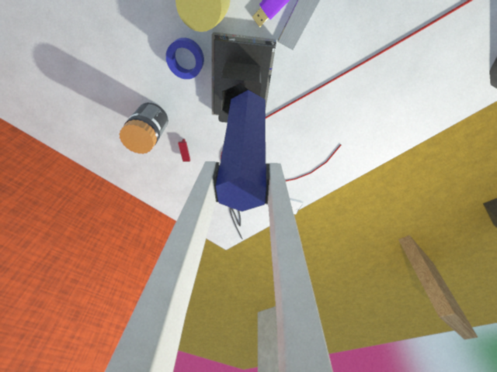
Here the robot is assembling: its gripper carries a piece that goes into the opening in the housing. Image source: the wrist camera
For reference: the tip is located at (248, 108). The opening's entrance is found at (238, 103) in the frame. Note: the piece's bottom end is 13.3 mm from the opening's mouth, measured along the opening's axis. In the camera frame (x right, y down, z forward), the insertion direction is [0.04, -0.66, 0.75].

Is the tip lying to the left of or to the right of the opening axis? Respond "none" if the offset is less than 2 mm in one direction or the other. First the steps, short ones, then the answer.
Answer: Tip at (248, 108), opening at (238, 103)
Gap along the axis ≈ 13.3 mm
Pushed straight in, it lands at (248, 102)
Its miss has a component of 9.9 px right
Scale that way ≈ 1.02 px/mm
Offset = 9.9 / 1.02 = 9.7 mm
Answer: Right

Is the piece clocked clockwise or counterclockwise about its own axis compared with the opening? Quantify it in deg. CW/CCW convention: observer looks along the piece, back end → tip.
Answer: 6 degrees counterclockwise

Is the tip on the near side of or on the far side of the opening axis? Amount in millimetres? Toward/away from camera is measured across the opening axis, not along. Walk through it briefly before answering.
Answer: Tip at (248, 108), opening at (238, 103)
Gap along the axis ≈ 13.3 mm
Pushed straight in, it lands at (248, 102)
Its miss has a component of 1.9 px to the near side
Scale that way ≈ 0.99 px/mm
Offset = 1.9 / 0.99 = 1.9 mm
Answer: 1.9 mm to the near side

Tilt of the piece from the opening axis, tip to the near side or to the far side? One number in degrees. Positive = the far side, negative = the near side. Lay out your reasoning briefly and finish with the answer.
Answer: If it were straight, the piece would be seen about 24° from end-on
It's seen about 31° from end-on
Its back end leans 31 - 24 = 7° to the far side, so its tip points to the near side
Answer: -7
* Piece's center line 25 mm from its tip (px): (247, 123)
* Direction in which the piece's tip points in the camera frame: [0.05, -0.75, 0.66]
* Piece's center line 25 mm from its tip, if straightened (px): (247, 120)
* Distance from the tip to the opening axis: 9.9 mm
